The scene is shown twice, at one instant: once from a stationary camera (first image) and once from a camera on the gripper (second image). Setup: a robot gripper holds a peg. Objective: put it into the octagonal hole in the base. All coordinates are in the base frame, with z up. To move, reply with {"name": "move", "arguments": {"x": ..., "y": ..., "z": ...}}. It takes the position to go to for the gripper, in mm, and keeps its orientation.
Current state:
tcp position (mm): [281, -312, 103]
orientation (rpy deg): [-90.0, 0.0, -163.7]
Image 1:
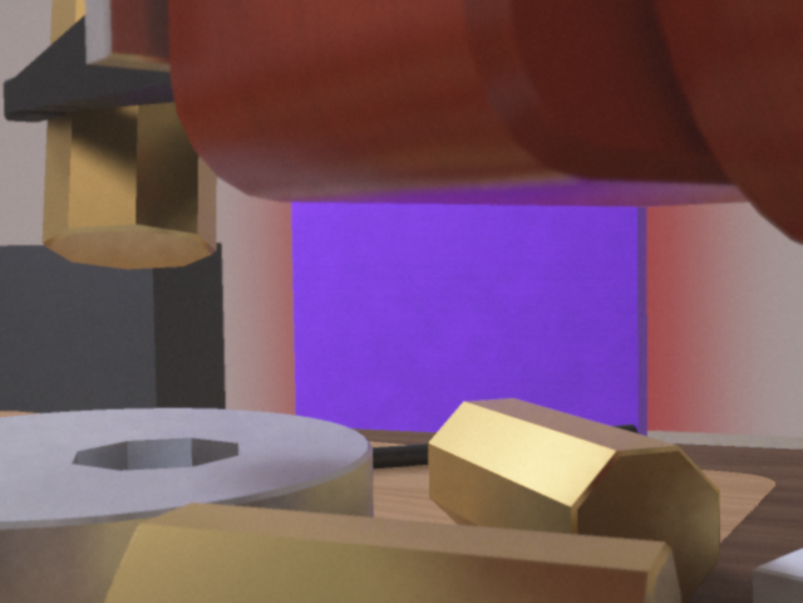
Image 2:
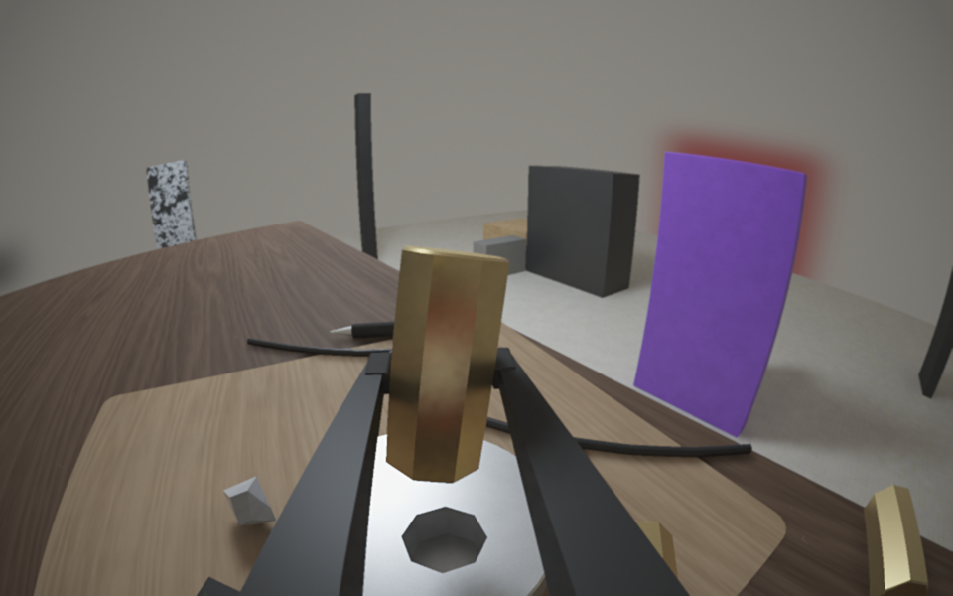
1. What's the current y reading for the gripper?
-312
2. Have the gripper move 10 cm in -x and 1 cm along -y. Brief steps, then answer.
Now at [281, -312, 103]
Move by [-100, -10, 0]
x: 281 - 100 = 181
y: -312 - 10 = -322
z: 103 + 0 = 103
So: {"name": "move", "arguments": {"x": 181, "y": -322, "z": 103}}
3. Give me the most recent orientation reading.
[-90.0, 0.0, -163.7]
